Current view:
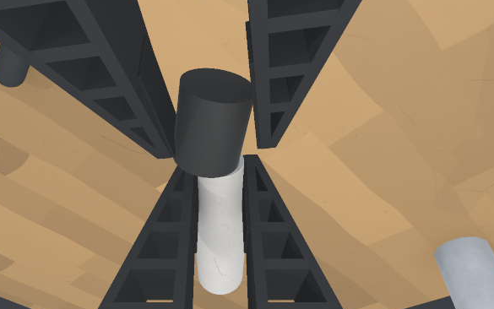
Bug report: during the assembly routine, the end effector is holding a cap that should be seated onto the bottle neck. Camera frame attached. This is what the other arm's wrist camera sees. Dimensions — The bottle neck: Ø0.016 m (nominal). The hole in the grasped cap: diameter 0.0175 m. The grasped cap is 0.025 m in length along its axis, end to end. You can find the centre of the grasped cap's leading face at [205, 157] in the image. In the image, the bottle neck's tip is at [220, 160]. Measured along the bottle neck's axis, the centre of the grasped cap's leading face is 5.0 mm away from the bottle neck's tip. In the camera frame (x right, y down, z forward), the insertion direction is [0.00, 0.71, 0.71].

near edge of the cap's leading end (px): [206, 178]
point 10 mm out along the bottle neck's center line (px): [220, 137]
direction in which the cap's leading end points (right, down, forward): [-0.16, 0.77, 0.61]
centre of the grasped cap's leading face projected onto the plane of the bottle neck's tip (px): [206, 168]
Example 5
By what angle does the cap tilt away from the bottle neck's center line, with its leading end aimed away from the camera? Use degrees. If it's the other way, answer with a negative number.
-6
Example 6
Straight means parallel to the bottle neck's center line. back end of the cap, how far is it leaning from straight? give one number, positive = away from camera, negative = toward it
+6°
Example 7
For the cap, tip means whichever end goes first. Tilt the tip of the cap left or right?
Right
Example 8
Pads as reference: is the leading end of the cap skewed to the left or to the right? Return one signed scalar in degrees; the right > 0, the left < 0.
-17
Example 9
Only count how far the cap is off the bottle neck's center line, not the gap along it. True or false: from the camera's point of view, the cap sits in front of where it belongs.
True
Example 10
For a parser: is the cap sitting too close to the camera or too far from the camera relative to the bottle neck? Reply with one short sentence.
It is too close to the camera.
